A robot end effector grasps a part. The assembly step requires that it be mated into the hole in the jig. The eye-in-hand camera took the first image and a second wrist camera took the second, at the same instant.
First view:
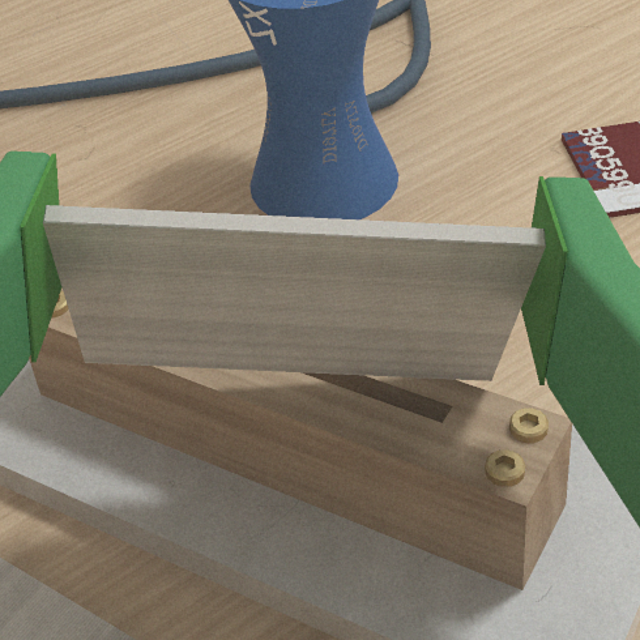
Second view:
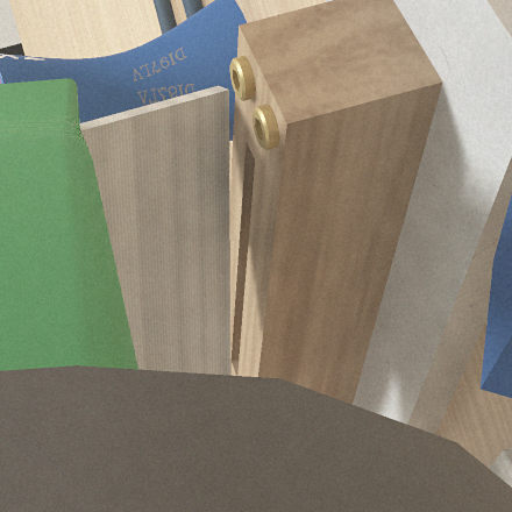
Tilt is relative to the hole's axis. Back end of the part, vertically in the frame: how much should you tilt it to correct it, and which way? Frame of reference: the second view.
4°, up
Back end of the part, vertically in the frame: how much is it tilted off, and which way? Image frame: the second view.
4°, down
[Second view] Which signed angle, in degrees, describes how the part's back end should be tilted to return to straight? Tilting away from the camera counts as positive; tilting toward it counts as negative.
+21°
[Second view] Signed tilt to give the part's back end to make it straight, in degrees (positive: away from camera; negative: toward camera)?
+21°
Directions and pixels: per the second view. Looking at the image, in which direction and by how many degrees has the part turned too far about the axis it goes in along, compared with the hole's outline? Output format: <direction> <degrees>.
counterclockwise 27
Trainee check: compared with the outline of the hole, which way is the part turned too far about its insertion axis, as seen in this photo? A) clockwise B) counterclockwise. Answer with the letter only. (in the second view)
B
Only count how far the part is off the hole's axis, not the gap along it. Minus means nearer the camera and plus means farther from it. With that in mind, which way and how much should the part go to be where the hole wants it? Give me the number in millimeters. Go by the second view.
+9.3 mm
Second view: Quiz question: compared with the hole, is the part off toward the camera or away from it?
Toward it
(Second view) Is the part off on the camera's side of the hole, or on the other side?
the camera's side
